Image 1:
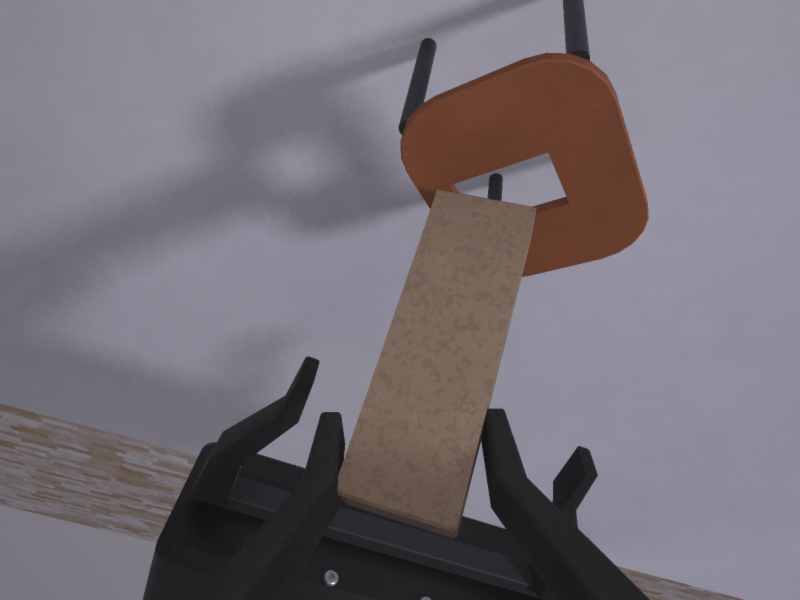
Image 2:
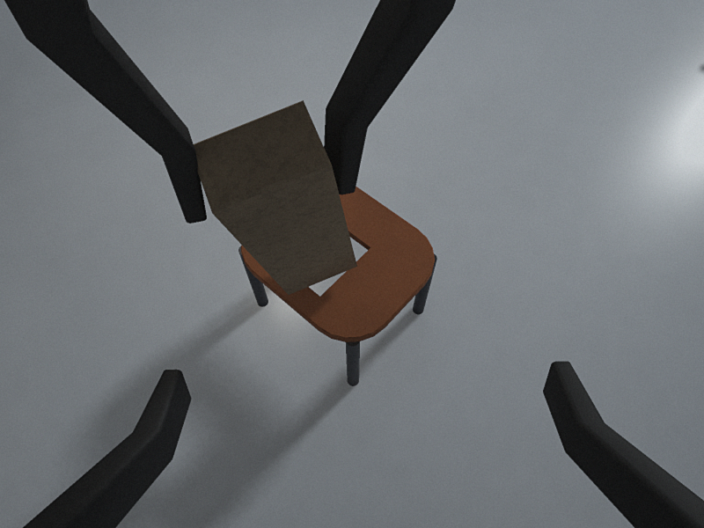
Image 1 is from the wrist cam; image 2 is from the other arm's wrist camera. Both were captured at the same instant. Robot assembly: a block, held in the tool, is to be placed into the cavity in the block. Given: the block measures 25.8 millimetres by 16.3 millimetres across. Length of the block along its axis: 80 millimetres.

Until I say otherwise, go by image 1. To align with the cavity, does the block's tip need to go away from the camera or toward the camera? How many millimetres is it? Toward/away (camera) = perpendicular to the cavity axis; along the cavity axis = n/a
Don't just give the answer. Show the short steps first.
Image 1: tip at [485, 215], cavity at [509, 194]
Image 2: tip at [314, 260], cavity at [328, 257]
Let g be the gap along the axis, d the offset away from image 1's camera, and s the offset to the right in image 1
s ≈ -5.9 mm
In image 1 it looks 5.6 mm out along the axis: 0.64 g + 0.77 d + 0.02 s = 5.6
In image 2 it looks -0.7 mm out along the axis: 0.52 g - 0.81 d + 0.26 s = -0.7
Solving: g = 5.7 mm, d = 2.7 mm
So: Toward, 2.7 mm
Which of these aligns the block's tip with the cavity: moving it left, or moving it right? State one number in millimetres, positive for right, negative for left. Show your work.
Tip at [485, 215], cavity at [509, 194]
Gap along the axis ≈ 5.7 mm
Pushed straight in, it lands at [486, 201]
Its miss has a component of 21.9 px left
Scale that way ≈ 3.73 px/mm
Offset = 21.9 / 3.73 = 5.9 mm
So: +5.9
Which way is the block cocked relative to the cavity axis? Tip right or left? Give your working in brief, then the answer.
Tip at [485, 215]
50 mm back along its center line: [434, 387]
If it were straight, that would be at [472, 372]
The difference has a component of 38.4 px left
At about 4.51 px/mm, that's 38.4 / 4.51 = 8.5 mm
Its tail end leans asin(8.5 / 50) = 10° that way, so its tip points right
So: Right
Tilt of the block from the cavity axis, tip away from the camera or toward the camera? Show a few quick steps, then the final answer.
If it were straight, the block would be seen about 42° from end-on
It's seen about 55° from end-on
Its tail end leans 55 - 42 = 13° away from the camera, so its tip points toward the camera
So: Toward
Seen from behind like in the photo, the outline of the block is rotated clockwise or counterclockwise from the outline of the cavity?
clockwise
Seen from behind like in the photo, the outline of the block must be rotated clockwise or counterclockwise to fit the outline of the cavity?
counterclockwise
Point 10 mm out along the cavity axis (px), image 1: [507, 219]
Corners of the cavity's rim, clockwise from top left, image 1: [449, 185], [548, 152], [569, 203], [475, 230]
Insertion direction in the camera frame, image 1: [0.15, -0.76, 0.63]
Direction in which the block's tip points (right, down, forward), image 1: [0.30, -0.86, 0.41]
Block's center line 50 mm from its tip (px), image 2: [286, 207]
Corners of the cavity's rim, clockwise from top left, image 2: [284, 267], [335, 221], [370, 247], [320, 296]
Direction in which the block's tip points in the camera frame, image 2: [0.07, 0.26, 0.96]
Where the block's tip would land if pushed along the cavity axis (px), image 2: [315, 268]
